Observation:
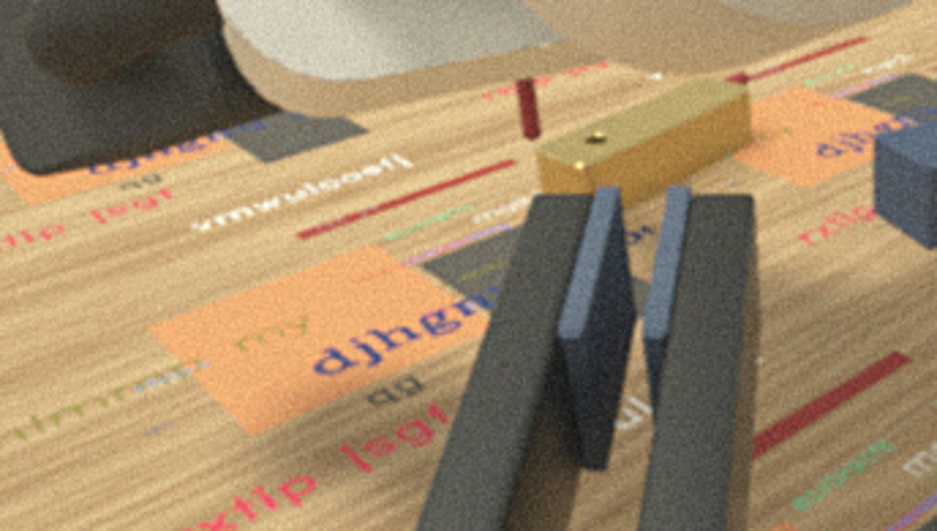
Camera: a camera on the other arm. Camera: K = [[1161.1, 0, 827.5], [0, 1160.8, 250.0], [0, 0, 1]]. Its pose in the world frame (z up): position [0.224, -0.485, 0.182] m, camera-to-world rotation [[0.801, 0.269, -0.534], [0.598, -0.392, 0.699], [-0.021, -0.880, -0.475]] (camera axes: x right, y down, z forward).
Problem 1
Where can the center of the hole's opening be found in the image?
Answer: [595, 139]
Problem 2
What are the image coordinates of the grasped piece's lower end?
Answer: [532, 138]
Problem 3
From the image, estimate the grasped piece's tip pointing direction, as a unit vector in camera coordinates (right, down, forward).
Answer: [-0.02, 0.82, 0.57]
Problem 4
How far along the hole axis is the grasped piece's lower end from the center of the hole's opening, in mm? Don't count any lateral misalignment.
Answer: 12 mm
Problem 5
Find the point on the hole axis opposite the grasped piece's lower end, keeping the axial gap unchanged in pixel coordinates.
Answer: [590, 100]
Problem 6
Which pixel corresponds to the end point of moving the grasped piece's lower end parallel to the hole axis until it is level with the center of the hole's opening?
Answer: [539, 179]
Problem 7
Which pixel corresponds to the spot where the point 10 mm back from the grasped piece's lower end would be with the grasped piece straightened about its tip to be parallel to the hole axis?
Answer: [527, 100]
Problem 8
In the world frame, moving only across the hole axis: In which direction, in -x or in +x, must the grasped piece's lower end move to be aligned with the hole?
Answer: -x
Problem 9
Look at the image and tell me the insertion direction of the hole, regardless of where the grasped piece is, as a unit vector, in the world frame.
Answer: [0.00, 0.00, -1.00]
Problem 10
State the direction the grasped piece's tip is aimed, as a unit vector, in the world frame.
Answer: [-0.10, 0.06, -0.99]
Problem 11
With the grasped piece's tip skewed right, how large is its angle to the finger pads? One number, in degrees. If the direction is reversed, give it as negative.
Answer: 0.0
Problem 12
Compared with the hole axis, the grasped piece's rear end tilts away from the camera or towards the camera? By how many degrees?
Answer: Unclear from this view: probably between 28.0° towards and 1.0° away. A closer look or another angle would help.
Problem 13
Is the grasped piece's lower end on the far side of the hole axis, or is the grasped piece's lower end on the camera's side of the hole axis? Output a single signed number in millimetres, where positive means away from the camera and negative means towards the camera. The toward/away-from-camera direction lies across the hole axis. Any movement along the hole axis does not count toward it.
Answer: -23
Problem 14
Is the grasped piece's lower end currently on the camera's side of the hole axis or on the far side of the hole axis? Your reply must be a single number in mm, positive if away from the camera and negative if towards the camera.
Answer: -23
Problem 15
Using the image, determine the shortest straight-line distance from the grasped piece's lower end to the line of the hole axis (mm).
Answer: 28
